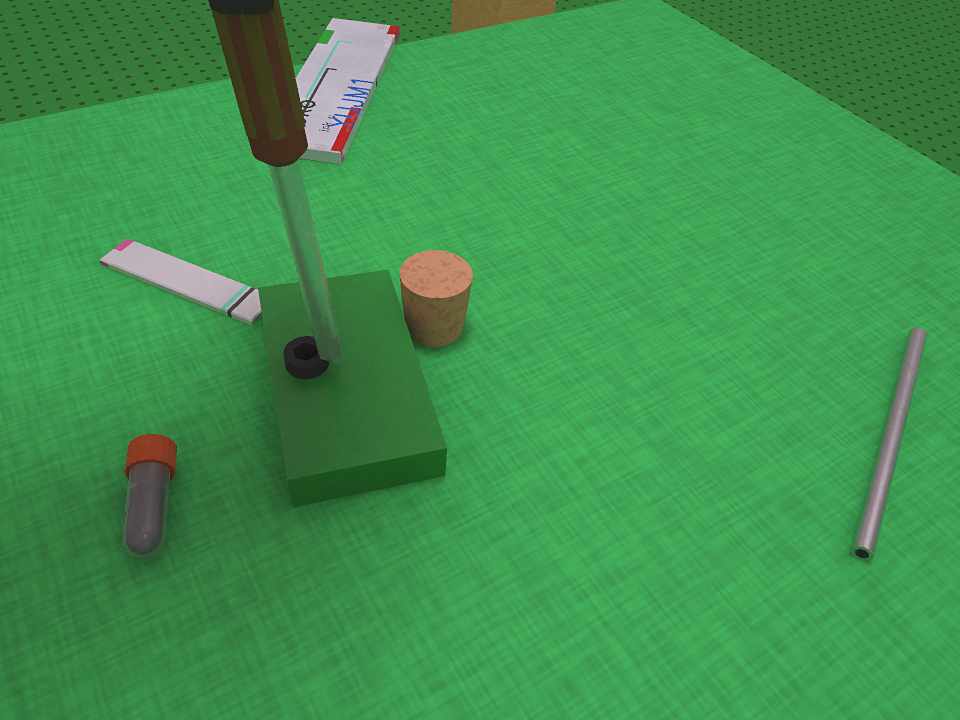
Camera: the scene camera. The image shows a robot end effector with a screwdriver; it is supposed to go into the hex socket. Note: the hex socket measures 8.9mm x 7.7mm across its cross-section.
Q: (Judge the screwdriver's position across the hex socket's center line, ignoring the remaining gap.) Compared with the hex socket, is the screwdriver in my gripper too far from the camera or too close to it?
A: It's too close to the camera.
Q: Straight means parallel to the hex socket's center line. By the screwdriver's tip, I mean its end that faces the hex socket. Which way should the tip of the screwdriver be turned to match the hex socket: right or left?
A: Left
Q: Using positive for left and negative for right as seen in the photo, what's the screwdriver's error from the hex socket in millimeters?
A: -8.4 mm
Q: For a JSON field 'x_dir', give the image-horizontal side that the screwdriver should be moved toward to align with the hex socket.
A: left
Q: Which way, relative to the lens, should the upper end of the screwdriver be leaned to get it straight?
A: Toward the lens
